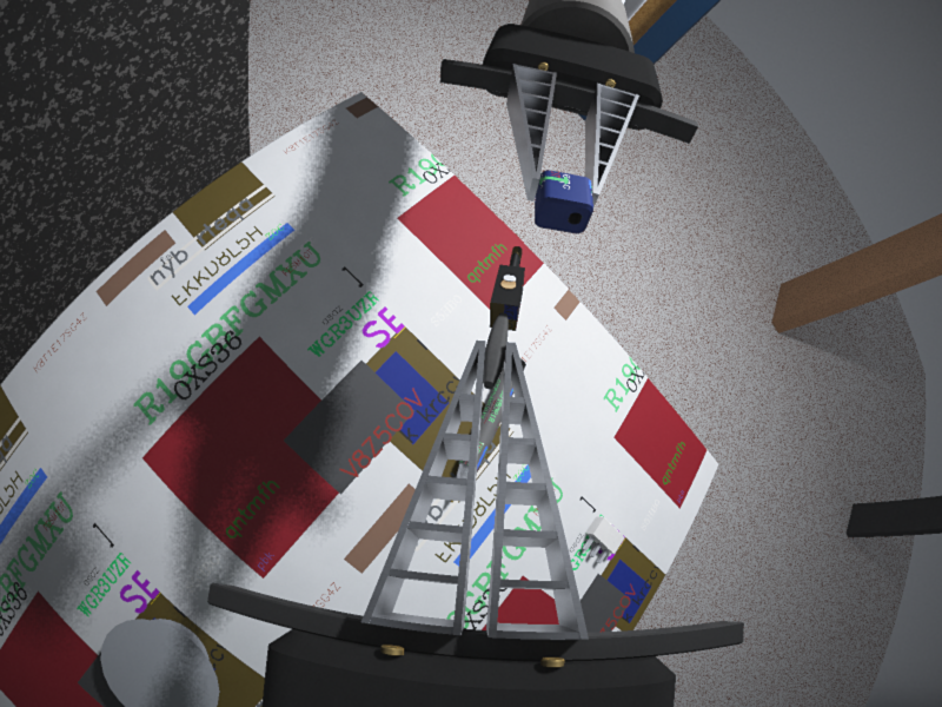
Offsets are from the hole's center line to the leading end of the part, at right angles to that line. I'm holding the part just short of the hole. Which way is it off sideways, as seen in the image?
Left.

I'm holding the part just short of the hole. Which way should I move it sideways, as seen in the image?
Right.

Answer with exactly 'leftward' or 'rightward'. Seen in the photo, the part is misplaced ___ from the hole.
leftward

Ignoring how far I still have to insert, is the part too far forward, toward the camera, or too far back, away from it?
It's too far back.

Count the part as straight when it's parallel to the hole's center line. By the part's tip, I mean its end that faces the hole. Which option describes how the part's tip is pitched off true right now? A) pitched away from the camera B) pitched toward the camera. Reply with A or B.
A

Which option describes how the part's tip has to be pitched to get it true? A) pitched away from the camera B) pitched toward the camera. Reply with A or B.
B

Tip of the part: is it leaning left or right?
Right.
